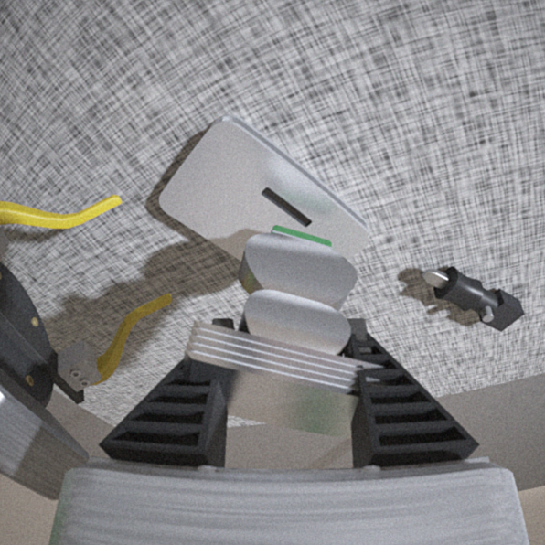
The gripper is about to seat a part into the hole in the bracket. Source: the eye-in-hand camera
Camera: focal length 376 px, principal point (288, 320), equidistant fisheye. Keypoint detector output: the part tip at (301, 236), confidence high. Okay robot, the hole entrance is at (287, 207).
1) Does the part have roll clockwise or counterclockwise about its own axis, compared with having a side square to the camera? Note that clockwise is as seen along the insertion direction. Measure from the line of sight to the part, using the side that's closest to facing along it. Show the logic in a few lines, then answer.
Across its tip, its midline runs from (273, 228) to (329, 244)
Square to the camera, that would run from (272, 232) to (331, 239)
So it's rolled about 12° clockwise
Final answer: clockwise
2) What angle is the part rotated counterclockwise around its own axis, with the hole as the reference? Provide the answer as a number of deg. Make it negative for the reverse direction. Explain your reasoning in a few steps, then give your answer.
Across its tip, its midline runs from (273, 228) to (329, 244)
Matched to the hole, that would run from (279, 219) to (322, 252)
So it's rolled about 26° counterclockwise
Final answer: +26
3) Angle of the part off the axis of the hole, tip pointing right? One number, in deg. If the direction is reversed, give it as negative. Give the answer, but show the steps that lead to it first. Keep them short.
Tip at (301, 236)
50 mm back along its center line: (290, 330)
If it were straight, that would be at (292, 332)
The difference has a component of 2.9 px left
At about 3.05 px/mm, that's 2.9 / 3.05 = 1.0 mm
Its back end leans asin(1.0 / 50) = 1° that way, so its tip points right
Final answer: +1
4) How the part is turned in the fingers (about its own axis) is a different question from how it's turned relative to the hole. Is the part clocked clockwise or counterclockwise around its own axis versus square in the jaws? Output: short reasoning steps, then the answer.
Across its tip, its midline runs from (273, 228) to (329, 244)
Square in the fingers, that would run from (272, 234) to (331, 238)
So it's rolled about 16° clockwise
Final answer: clockwise
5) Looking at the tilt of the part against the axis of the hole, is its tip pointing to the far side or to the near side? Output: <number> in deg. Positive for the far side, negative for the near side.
+1
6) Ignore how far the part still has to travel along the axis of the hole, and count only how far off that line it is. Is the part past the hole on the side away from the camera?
Yes
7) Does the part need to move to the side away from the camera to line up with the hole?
No
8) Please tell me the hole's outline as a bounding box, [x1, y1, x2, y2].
[259, 186, 313, 227]
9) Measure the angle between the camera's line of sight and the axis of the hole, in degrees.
35°
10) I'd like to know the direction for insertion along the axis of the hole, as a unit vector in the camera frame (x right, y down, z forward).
[0.08, -0.78, 0.62]
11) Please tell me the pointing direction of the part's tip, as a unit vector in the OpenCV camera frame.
[0.10, -0.77, 0.63]
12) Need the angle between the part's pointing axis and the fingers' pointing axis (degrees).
7°
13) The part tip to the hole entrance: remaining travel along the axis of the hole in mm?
10.9 mm
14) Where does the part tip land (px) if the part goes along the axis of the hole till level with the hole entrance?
(303, 220)
